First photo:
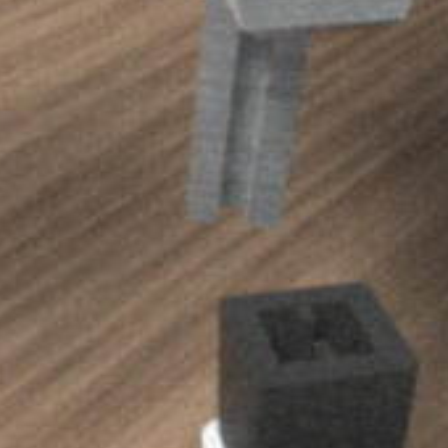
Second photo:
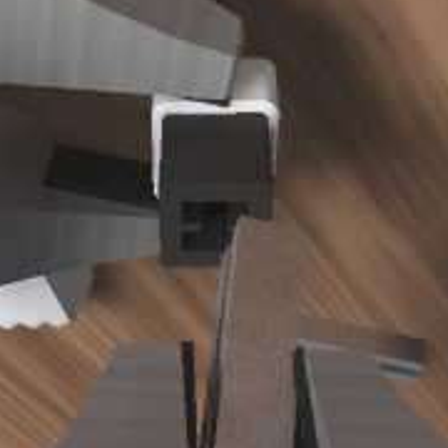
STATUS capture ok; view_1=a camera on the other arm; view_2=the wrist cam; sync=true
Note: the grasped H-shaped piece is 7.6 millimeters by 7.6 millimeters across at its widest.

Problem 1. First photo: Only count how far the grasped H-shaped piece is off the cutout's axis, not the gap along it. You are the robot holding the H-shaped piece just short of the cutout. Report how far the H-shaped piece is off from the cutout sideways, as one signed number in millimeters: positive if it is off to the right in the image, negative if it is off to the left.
-8 mm
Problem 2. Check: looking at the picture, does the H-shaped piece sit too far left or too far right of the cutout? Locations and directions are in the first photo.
Too far left
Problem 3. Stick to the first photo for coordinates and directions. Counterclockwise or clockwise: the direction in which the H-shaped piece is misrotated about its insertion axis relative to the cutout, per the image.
clockwise
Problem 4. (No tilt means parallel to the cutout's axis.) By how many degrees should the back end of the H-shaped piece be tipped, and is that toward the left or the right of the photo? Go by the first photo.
6°, toward the left.
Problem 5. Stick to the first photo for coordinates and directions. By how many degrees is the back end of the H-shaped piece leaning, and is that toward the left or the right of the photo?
6°, toward the right.
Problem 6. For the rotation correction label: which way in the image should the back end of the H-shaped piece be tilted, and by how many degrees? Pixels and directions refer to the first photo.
Left, 6°
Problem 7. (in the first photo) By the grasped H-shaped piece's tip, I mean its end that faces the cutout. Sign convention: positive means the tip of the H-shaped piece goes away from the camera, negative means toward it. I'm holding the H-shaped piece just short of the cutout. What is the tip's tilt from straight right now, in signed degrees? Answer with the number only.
4
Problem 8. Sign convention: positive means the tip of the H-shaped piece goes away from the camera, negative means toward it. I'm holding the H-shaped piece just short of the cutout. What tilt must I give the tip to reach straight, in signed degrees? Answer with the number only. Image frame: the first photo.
-4
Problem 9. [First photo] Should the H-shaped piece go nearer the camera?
Yes
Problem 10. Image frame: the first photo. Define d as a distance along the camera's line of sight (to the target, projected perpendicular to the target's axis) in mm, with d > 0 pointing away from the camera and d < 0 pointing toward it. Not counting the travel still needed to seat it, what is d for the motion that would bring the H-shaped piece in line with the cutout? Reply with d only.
-3
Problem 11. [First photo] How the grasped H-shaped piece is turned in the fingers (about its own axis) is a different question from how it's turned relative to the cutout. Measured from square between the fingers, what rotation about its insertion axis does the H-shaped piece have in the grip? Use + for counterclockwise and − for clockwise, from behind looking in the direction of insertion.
-9°
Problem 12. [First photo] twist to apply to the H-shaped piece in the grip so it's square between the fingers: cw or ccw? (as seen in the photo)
ccw
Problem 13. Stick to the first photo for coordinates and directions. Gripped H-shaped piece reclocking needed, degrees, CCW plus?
+9°
